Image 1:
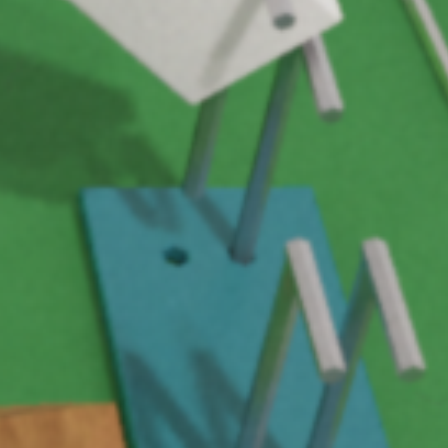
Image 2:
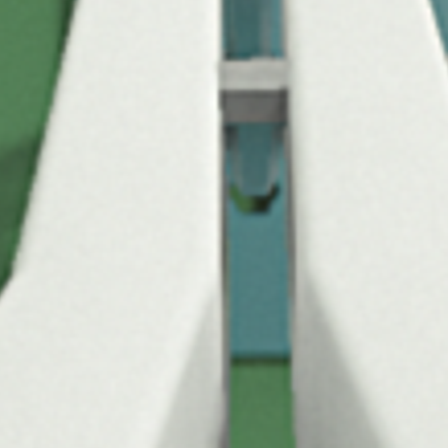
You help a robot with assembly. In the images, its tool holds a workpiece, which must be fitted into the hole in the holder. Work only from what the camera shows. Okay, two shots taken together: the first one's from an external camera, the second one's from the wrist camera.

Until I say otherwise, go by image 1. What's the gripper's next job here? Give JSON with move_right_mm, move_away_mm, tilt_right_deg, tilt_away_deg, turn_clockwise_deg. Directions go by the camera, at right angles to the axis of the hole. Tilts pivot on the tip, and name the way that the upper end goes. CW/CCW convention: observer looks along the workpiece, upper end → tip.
{"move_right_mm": -0.2, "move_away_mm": 0.1, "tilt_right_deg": 0, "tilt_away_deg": 0, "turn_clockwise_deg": 0}
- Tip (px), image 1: (192, 192)
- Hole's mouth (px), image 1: (176, 254)
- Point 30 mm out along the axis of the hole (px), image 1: (212, 96)
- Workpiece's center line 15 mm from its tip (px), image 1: (210, 112)
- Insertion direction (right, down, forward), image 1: [-0.05, 0.78, 0.62]
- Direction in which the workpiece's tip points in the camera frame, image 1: [-0.05, 0.78, 0.62]
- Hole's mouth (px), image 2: (252, 190)
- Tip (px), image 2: (254, 175)
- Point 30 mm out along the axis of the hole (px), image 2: (251, 155)
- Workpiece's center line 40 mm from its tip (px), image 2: (254, 111)
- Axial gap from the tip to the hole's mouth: 12.4 mm
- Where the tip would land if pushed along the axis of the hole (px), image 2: (255, 188)
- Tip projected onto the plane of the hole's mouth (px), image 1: (177, 255)
